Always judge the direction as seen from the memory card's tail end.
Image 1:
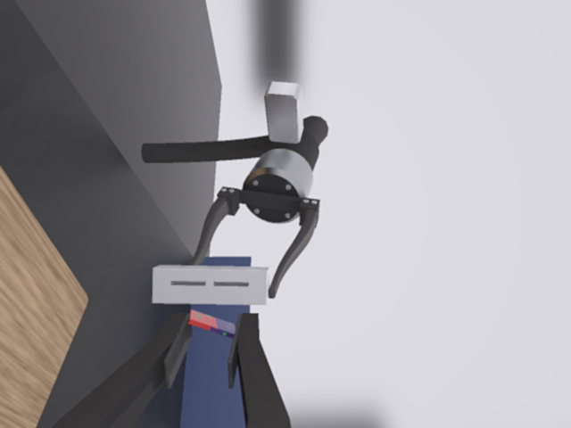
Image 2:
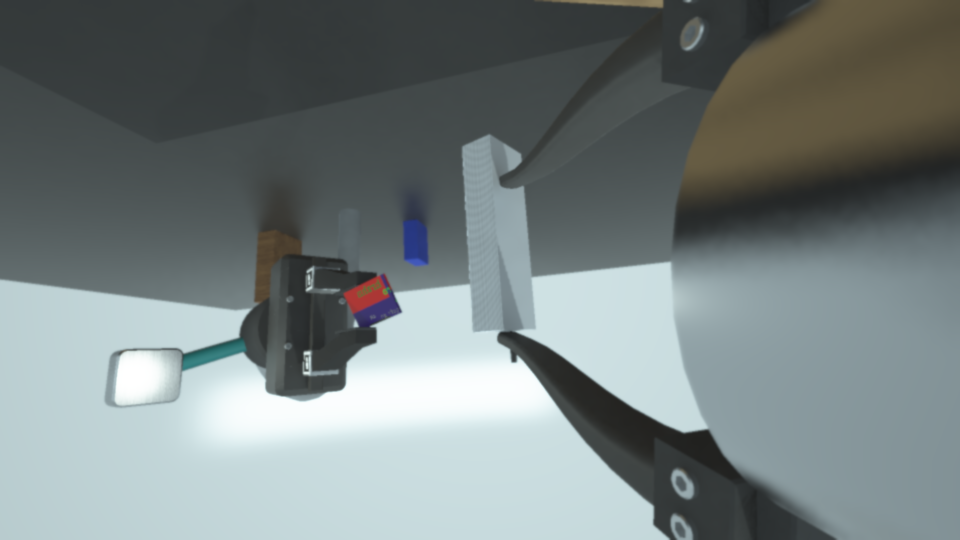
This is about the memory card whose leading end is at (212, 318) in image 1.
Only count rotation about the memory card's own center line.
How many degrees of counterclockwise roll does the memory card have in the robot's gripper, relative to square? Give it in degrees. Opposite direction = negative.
-21
